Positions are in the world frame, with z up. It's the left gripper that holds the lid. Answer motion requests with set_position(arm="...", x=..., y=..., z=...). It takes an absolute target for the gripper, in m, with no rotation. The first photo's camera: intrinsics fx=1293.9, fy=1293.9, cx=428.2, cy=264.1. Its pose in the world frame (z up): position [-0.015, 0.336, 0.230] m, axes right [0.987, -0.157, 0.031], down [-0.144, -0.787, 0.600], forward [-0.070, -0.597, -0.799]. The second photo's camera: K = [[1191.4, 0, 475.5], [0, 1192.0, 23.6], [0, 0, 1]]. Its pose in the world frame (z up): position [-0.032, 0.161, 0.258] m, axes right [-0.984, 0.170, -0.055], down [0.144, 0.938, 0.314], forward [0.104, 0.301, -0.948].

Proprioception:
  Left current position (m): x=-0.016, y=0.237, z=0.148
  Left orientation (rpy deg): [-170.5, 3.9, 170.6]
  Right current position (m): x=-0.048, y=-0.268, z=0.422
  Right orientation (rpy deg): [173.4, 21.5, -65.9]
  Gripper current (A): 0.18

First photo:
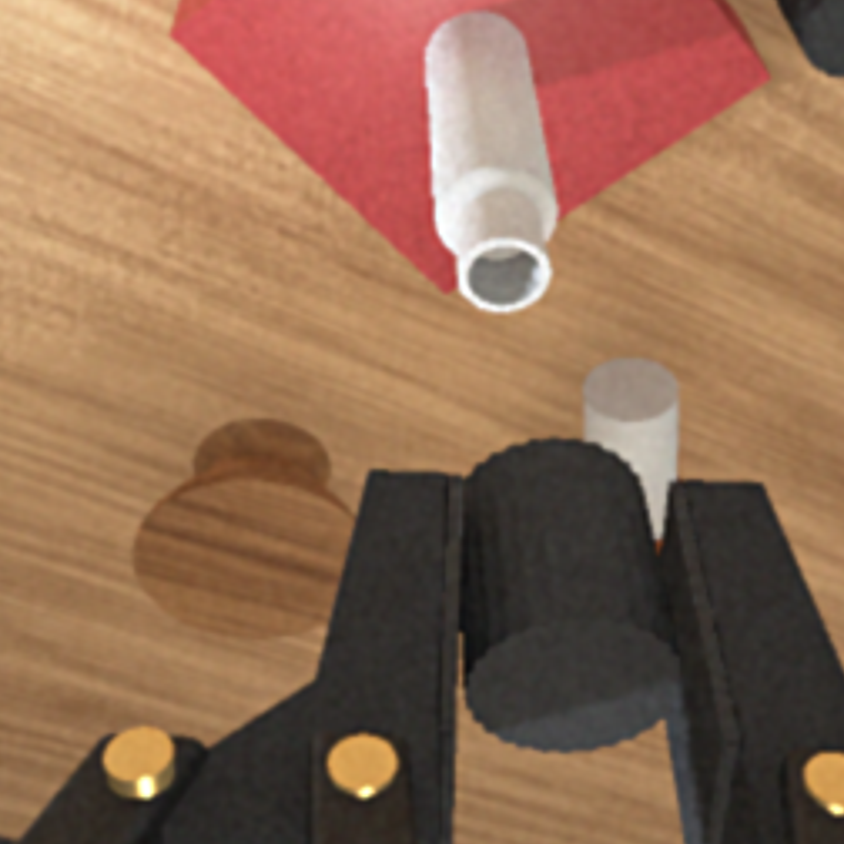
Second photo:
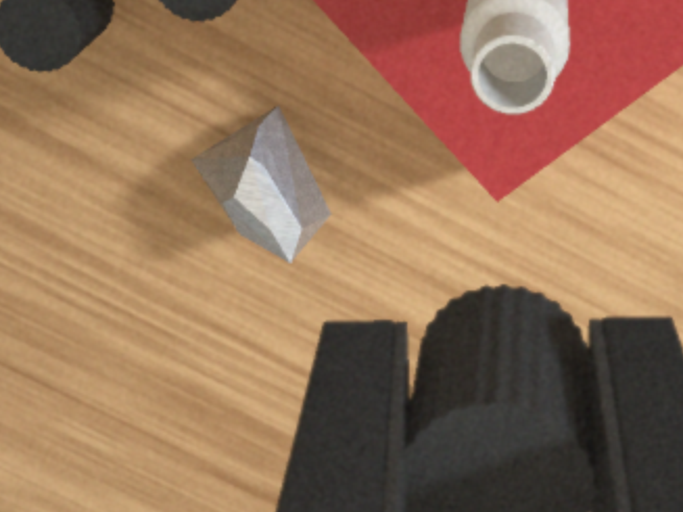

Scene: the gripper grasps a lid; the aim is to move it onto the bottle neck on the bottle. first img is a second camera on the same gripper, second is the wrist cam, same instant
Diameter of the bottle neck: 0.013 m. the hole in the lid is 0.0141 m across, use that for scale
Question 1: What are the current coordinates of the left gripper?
x=-0.016, y=0.237, z=0.148

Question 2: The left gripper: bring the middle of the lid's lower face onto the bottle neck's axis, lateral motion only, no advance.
set_position(arm="left", x=-0.018, y=0.224, z=0.148)

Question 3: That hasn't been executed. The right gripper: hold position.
set_position(arm="right", x=-0.048, y=-0.268, z=0.422)
